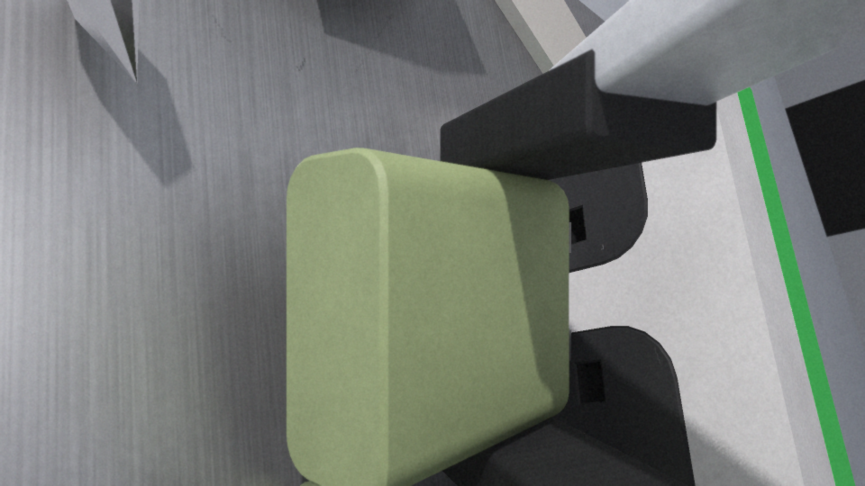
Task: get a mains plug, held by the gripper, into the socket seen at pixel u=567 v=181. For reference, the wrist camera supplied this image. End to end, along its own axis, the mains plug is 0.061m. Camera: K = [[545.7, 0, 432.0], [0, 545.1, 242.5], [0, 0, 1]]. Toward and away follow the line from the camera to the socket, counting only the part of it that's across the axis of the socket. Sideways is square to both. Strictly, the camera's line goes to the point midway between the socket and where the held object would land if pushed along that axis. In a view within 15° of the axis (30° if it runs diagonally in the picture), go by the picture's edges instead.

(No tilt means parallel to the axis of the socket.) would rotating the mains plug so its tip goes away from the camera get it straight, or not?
no
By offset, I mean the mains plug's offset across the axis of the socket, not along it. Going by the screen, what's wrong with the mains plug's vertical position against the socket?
It's low
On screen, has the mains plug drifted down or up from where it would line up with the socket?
Down
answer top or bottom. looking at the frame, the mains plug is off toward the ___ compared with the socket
bottom
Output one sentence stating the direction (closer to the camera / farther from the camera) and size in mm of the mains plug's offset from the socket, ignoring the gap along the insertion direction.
The mains plug is 15 mm closer to the camera.
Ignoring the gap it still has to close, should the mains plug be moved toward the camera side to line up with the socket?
No
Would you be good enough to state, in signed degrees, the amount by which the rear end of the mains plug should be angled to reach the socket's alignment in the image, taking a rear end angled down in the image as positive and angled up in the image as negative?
-11°
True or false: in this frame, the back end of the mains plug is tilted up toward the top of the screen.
False
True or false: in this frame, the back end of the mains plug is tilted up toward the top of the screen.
False
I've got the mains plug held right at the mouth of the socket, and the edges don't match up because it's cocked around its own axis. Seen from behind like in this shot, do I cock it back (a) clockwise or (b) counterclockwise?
b
